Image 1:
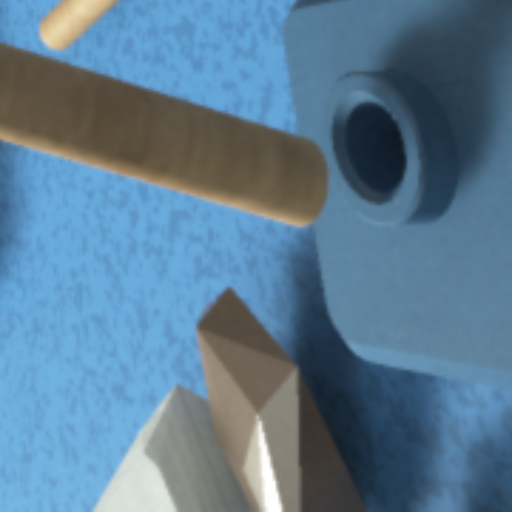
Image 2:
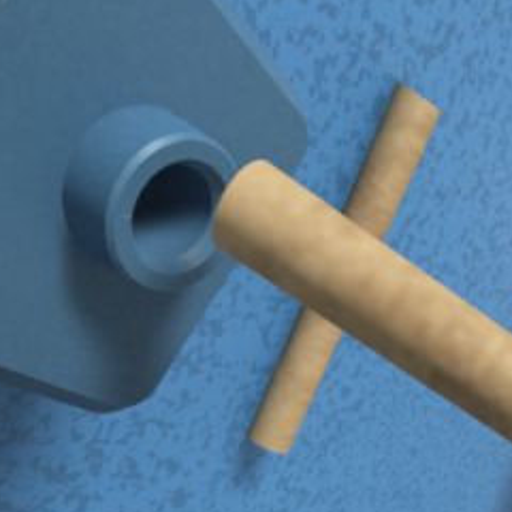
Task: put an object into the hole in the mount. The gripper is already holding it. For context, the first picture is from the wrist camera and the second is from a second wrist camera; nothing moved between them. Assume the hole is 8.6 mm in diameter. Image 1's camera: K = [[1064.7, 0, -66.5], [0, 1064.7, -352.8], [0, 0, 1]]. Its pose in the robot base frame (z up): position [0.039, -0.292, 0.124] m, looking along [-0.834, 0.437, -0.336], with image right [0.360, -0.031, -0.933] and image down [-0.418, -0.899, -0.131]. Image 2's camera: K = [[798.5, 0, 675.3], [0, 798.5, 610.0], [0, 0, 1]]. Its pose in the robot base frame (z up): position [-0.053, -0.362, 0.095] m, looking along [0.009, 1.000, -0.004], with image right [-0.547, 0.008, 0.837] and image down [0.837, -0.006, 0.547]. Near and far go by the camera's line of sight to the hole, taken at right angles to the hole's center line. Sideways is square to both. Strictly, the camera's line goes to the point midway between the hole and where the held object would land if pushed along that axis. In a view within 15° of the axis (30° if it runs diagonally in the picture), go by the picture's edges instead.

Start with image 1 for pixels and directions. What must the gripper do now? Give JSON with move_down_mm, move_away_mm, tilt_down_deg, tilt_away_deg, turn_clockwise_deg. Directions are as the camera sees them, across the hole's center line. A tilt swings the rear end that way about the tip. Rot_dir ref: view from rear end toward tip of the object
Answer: {"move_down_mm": -3.0, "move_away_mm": -3.6, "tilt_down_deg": 15, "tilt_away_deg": 0, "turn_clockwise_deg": 0}
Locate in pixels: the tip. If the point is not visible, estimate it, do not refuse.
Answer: (301, 181)
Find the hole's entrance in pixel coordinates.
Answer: (367, 146)
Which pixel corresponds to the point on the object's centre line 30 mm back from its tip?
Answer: (40, 102)
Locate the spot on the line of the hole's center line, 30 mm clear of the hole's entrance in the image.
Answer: (110, 155)
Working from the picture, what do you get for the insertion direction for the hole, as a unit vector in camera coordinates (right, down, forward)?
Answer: [0.93, 0.13, 0.34]
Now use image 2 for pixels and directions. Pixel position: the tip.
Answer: (243, 205)
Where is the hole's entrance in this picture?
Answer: (182, 219)
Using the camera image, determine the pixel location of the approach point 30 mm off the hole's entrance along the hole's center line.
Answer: (466, 404)
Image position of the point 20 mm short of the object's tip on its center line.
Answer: (452, 348)
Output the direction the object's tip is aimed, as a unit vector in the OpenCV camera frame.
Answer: [-0.81, -0.52, -0.26]
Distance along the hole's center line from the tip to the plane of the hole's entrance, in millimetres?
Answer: 6 mm
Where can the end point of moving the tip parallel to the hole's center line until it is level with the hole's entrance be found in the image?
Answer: (183, 166)
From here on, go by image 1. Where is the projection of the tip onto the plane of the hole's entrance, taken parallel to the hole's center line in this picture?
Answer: (349, 179)
